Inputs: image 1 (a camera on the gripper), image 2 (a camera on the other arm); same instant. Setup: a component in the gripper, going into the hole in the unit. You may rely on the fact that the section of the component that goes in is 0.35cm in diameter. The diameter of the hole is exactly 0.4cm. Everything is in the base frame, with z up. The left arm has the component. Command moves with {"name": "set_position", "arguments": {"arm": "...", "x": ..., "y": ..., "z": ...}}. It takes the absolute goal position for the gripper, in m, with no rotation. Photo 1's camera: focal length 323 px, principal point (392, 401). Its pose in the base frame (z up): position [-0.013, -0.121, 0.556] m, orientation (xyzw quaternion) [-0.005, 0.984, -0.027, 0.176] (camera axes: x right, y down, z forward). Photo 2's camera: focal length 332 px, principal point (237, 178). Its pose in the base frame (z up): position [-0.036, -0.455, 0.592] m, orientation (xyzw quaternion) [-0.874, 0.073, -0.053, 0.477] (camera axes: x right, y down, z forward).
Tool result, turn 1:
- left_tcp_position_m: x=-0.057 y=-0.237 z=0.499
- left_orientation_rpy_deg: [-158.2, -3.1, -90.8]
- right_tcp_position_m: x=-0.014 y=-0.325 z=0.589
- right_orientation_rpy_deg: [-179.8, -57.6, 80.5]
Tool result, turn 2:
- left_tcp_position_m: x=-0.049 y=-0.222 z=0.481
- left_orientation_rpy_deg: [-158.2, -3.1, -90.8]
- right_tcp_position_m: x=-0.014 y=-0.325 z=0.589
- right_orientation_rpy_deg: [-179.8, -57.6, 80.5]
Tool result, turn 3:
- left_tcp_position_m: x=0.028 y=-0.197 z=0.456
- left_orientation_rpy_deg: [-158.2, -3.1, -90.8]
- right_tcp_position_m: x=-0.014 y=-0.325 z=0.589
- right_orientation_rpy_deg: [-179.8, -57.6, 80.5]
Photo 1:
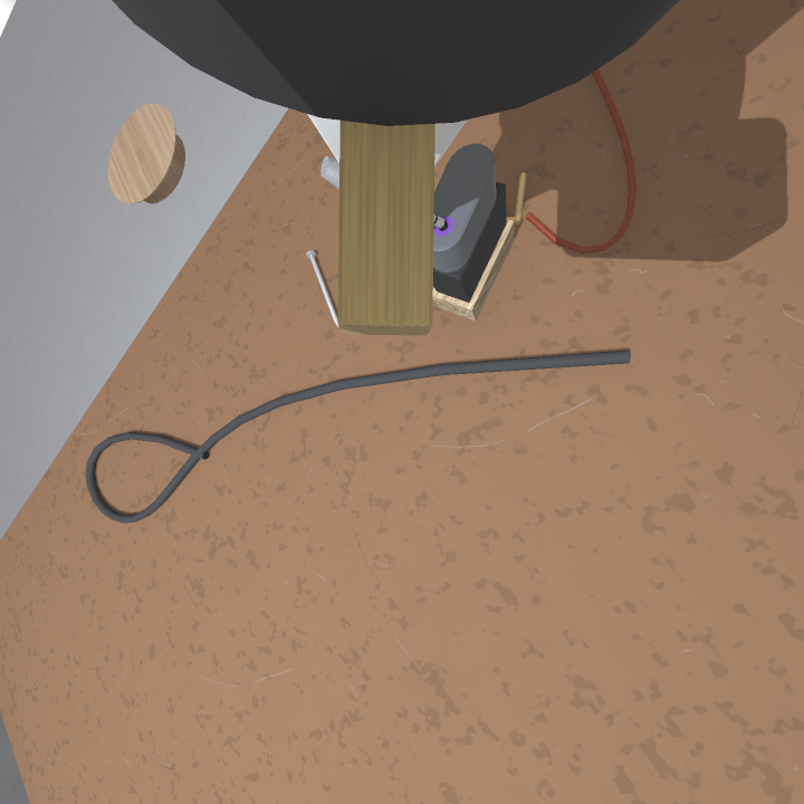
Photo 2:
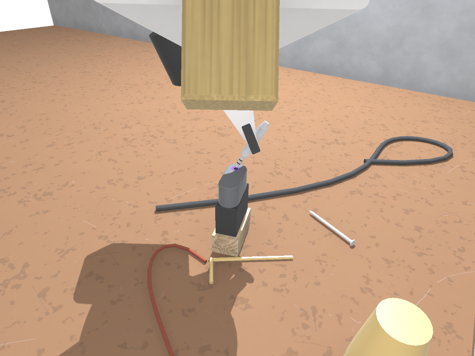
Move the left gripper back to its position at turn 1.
{"name": "set_position", "arguments": {"arm": "left", "x": -0.057, "y": -0.237, "z": 0.499}}
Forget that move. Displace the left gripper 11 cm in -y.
{"name": "set_position", "arguments": {"arm": "left", "x": 0.028, "y": -0.307, "z": 0.456}}
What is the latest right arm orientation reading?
[-179.8, -57.6, 80.5]
